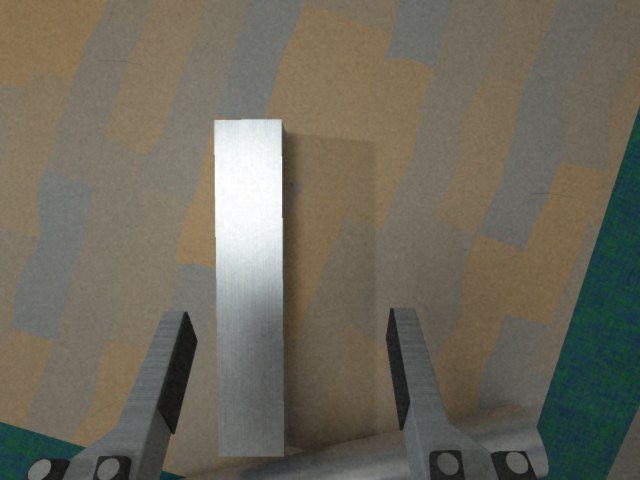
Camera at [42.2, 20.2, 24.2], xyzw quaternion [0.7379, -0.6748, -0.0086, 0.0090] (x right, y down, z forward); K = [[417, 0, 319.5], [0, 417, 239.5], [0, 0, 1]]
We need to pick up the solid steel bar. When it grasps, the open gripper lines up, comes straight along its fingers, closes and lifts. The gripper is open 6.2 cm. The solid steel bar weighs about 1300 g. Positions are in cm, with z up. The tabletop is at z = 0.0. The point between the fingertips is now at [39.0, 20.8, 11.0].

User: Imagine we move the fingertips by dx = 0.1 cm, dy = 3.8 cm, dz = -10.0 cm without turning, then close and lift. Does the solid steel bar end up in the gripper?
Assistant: Yes.
